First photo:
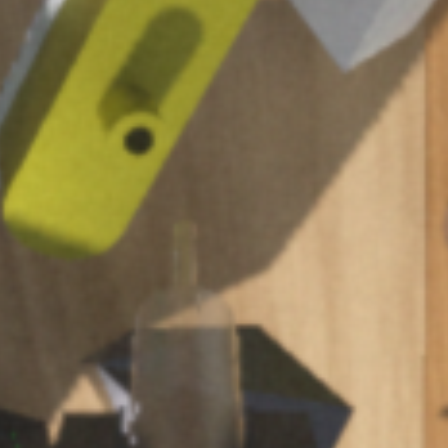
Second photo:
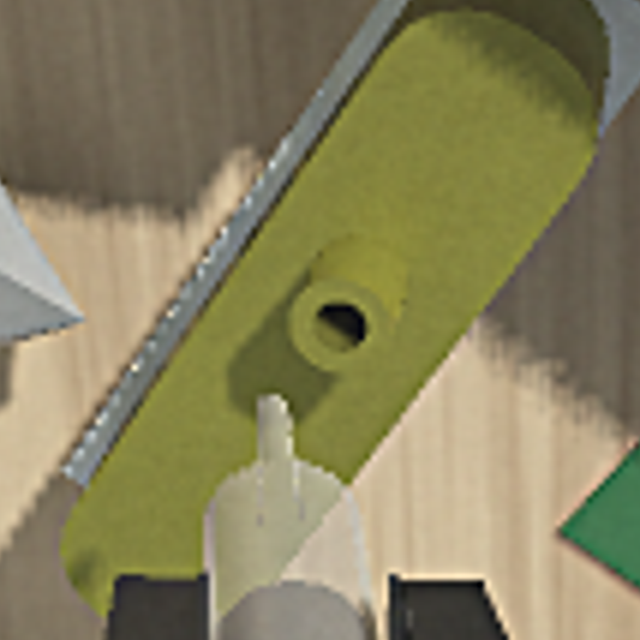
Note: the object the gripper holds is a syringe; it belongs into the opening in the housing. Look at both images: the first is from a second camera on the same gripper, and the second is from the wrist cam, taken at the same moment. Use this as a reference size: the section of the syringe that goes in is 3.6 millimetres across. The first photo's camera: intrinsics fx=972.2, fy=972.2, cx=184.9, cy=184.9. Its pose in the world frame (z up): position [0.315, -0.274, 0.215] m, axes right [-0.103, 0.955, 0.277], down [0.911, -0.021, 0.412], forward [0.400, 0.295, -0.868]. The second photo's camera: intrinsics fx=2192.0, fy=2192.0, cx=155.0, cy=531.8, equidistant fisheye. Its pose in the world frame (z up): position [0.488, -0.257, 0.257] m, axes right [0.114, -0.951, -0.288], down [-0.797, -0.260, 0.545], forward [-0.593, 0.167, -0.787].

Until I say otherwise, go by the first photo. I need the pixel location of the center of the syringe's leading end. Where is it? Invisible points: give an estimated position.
(185, 227)
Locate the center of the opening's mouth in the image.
(139, 140)
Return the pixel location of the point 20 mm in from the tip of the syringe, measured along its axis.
(185, 309)
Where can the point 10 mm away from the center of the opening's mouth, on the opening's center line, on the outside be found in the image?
(150, 168)
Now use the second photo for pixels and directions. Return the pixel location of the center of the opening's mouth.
(340, 326)
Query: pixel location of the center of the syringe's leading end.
(272, 408)
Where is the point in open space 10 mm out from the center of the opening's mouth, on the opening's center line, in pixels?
(322, 367)
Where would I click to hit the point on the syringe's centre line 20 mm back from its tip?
(280, 512)
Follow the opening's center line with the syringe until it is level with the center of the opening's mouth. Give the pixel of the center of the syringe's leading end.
(320, 302)
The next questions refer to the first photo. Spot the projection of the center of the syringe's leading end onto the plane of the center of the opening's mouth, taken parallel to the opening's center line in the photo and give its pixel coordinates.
(151, 151)
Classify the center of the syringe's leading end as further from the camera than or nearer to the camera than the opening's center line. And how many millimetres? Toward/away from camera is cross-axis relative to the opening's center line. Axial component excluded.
Further, 3 mm
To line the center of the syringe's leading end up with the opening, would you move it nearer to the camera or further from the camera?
Nearer
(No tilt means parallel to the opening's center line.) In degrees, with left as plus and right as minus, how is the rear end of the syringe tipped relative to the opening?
+13.1°
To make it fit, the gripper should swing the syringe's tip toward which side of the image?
Left
